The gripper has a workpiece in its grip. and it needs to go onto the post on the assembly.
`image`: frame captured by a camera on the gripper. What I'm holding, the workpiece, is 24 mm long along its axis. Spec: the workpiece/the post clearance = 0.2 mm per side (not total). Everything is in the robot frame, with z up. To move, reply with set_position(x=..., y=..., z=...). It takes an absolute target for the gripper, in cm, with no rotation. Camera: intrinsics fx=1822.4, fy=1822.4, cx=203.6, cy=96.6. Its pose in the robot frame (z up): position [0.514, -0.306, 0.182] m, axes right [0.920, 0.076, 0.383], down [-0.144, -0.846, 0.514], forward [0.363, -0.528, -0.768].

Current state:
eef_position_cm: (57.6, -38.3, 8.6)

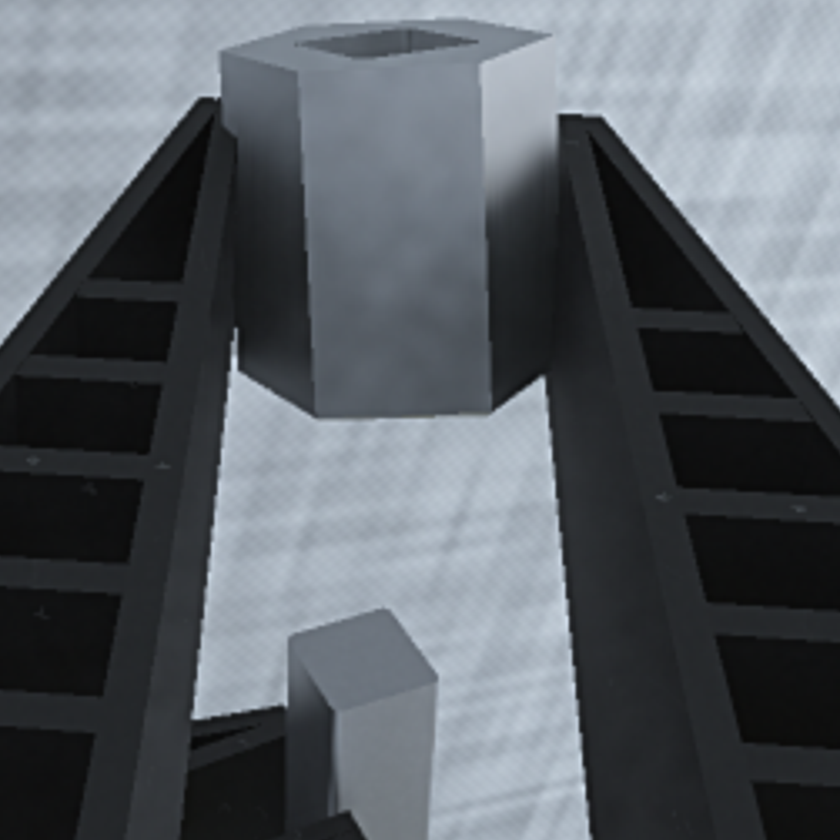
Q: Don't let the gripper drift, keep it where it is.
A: set_position(x=57.6, y=-38.3, z=8.6)
